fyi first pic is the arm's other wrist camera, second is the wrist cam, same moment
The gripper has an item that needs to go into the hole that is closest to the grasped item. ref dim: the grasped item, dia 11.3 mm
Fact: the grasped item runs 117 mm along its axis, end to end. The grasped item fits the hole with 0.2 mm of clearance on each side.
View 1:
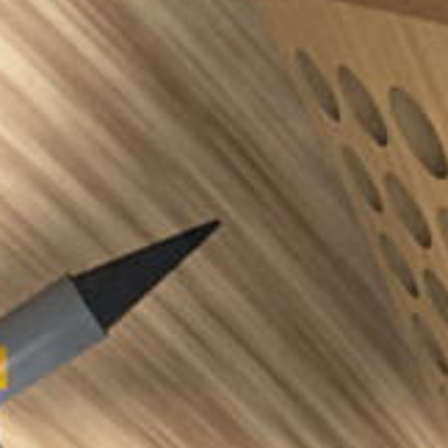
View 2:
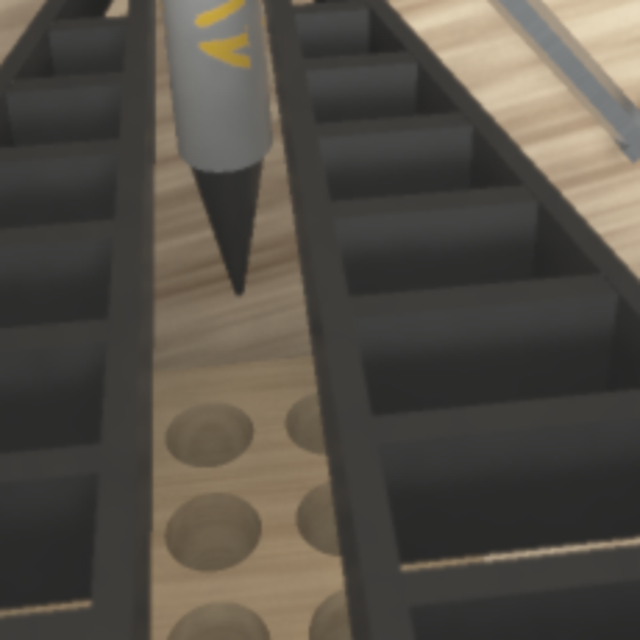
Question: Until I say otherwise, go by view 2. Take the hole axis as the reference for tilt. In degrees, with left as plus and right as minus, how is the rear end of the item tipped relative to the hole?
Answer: +2°
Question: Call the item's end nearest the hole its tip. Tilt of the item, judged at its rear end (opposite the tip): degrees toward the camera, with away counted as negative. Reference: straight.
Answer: 2°
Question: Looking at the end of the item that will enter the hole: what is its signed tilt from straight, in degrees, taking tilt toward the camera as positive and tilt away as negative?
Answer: -2°
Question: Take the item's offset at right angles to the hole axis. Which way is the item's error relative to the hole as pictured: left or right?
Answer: Right
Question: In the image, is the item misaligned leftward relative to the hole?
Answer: No
